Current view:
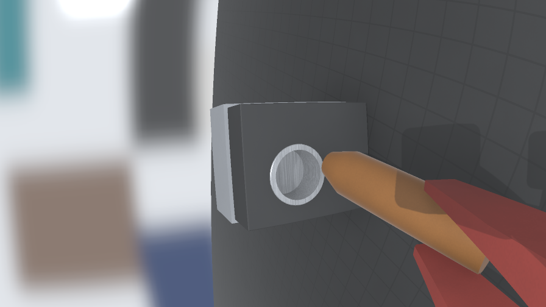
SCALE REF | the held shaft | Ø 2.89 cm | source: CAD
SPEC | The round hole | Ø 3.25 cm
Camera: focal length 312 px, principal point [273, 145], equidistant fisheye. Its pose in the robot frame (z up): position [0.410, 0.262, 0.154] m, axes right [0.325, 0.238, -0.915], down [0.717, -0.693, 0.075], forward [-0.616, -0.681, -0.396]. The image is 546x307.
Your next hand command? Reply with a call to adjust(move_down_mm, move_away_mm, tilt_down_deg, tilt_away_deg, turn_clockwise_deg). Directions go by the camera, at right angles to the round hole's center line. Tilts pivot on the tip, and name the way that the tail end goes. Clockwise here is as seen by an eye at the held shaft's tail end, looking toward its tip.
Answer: adjust(11.2, -18.9, -13, -15, 0)
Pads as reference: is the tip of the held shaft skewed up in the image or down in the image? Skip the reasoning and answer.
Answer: up
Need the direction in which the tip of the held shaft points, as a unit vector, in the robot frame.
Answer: [-0.88, -0.45, 0.18]
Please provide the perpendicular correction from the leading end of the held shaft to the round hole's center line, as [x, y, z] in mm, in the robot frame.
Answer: [3.9, -4.0, 21.2]
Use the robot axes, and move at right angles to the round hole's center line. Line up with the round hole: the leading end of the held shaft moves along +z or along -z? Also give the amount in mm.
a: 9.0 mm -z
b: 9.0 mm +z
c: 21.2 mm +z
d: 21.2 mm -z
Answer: c
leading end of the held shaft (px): [331, 163]
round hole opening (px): [299, 175]
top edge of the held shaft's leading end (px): [335, 151]
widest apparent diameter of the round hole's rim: 51 px
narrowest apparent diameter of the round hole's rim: 44 px
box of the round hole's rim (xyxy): [275, 149, 320, 200]
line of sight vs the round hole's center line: 29°
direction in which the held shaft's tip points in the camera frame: [-0.56, -0.30, 0.77]
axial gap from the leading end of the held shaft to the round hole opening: 5.5 mm
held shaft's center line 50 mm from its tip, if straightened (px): [384, 171]
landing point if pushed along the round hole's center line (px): [326, 163]
